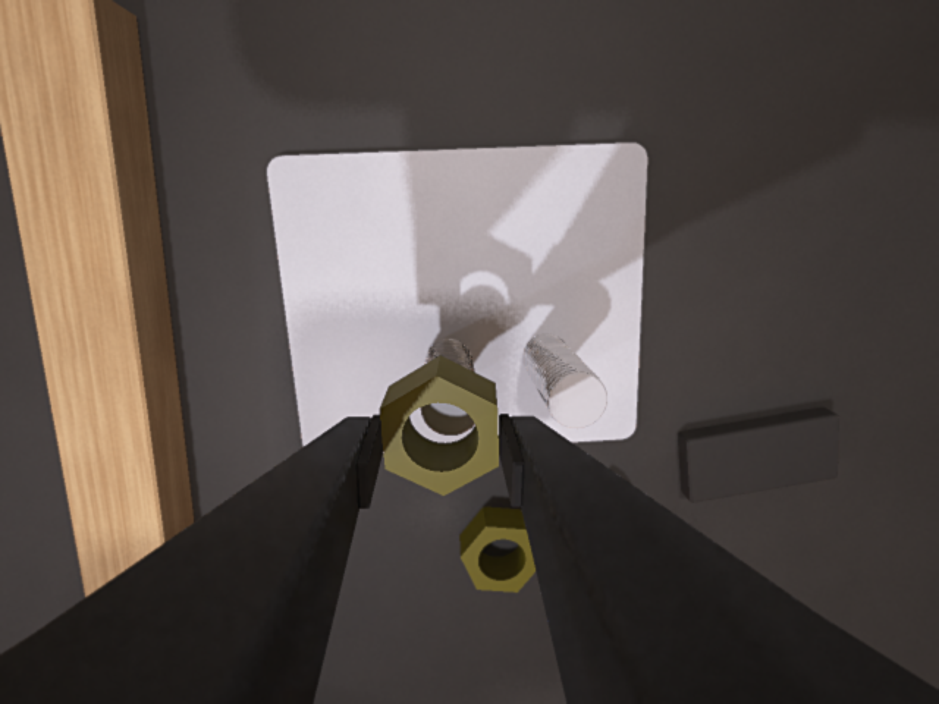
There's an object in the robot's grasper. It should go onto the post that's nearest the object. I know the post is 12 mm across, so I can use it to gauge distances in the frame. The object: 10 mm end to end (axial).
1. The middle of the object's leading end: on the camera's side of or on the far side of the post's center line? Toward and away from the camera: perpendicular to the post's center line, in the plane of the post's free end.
Camera's side
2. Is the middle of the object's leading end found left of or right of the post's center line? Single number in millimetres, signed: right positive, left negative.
-1.3
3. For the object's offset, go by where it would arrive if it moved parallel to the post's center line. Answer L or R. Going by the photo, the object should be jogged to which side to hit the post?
R
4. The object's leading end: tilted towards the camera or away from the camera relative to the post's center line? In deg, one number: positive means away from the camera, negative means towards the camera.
-4
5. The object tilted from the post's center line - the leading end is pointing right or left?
Right
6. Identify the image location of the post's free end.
(450, 408)
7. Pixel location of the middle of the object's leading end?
(443, 411)
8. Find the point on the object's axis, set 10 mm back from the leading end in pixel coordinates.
(440, 437)
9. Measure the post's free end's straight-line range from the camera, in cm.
10.1 cm
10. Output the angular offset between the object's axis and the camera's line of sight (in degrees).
26°
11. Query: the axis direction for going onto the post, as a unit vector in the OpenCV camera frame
[-0.05, -0.25, 0.97]
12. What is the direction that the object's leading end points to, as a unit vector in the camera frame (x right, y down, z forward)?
[0.01, -0.32, 0.95]
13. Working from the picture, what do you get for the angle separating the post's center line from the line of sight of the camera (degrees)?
21°
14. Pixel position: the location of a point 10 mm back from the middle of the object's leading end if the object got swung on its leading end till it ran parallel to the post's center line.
(444, 433)
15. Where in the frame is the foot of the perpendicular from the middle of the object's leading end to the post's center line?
(451, 414)
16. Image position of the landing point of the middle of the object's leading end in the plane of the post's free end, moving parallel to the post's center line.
(443, 405)
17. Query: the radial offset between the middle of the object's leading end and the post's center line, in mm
1.5 mm
